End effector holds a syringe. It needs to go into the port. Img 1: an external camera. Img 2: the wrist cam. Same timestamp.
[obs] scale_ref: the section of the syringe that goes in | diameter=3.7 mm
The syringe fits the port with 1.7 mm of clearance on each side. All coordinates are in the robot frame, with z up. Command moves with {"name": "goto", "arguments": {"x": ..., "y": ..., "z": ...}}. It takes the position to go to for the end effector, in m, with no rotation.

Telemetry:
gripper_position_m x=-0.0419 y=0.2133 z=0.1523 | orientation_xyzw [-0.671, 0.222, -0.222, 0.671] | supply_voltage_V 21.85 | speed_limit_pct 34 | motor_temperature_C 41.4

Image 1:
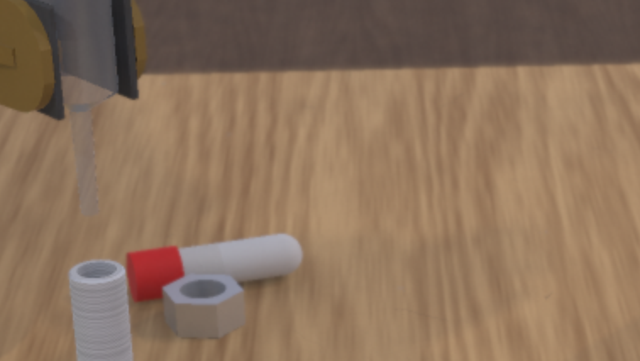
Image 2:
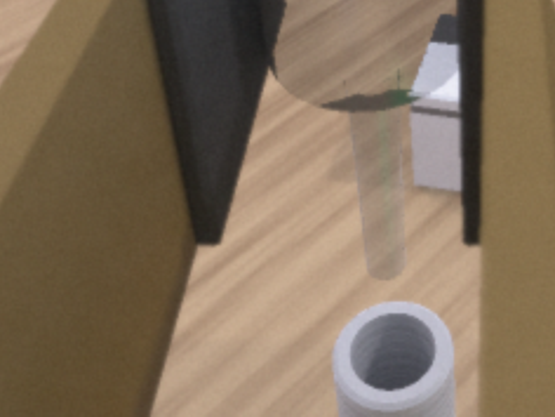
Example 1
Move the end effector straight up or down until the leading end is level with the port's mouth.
{"name": "goto", "arguments": {"x": -0.0419, "y": 0.2133, "z": 0.1416}}
